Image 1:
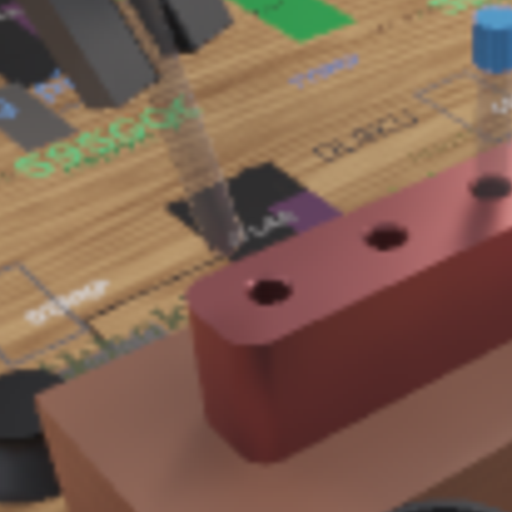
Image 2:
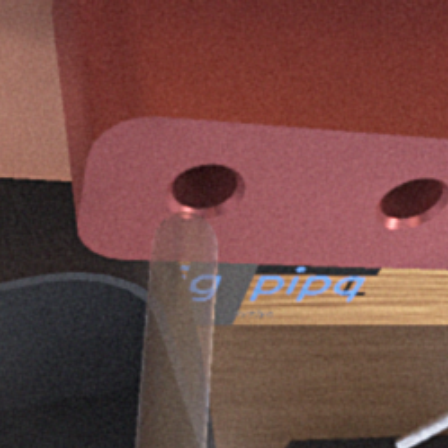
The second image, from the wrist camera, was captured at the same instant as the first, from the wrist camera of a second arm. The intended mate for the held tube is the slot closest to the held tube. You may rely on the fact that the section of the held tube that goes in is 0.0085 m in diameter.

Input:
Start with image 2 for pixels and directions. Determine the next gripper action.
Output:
Swing the held tube's tail end 11° to the right and 4° away from the viewer, pivoting on its tip. Shift the held tube 3.0 mm to the right and 7.8 mm away from the viewer. Then guide it straight in.
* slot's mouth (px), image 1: [268, 288]
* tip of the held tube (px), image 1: [228, 250]
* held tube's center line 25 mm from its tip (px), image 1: [194, 159]
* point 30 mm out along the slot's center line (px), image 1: [256, 172]
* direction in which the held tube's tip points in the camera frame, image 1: [0.16, 0.59, 0.79]
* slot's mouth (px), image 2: [205, 193]
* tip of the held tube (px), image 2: [186, 220]
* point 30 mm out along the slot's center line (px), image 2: [235, 389]
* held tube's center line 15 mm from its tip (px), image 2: [179, 322]
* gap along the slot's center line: 9.3 mm
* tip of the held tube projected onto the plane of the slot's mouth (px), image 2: [177, 157]
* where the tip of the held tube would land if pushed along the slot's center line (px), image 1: [232, 284]
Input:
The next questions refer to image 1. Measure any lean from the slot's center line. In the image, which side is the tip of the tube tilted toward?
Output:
Right
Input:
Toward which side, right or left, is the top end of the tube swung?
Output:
left
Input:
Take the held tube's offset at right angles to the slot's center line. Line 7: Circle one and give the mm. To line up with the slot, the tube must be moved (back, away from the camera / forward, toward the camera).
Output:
Forward, toward the camera, 3.0 mm
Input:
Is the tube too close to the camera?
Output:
No.
